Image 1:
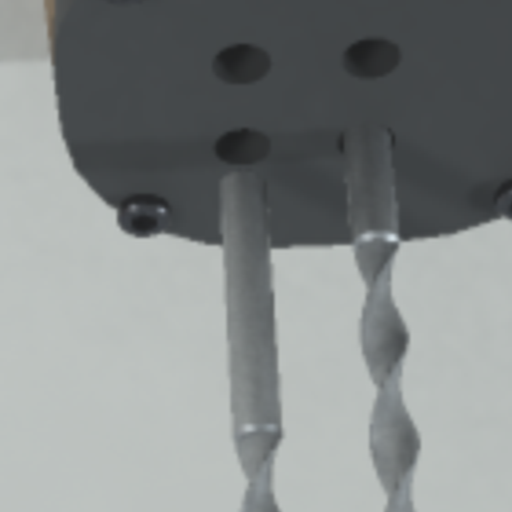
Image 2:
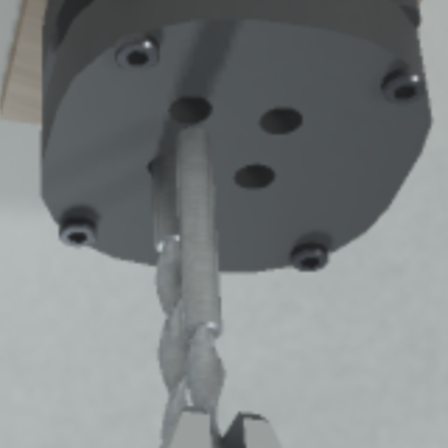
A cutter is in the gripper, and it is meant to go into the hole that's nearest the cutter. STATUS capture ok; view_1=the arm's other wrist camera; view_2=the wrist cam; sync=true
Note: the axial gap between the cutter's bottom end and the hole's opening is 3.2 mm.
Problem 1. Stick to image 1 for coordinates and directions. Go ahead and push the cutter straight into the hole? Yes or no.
Yes. It's lined up and straight, so guide it straight in.
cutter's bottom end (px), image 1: (242, 181)
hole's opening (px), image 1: (242, 147)
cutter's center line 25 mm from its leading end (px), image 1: (260, 483)
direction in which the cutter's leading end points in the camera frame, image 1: [0.00, -0.83, 0.56]
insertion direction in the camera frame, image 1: [0.00, -0.83, 0.56]
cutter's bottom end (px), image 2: (192, 135)
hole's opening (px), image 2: (190, 110)
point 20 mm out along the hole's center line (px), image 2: (200, 287)
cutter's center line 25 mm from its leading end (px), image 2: (205, 368)
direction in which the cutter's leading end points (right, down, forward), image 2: [0.00, -0.83, 0.55]
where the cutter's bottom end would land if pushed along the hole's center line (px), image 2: (190, 109)
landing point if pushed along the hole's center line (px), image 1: (240, 147)
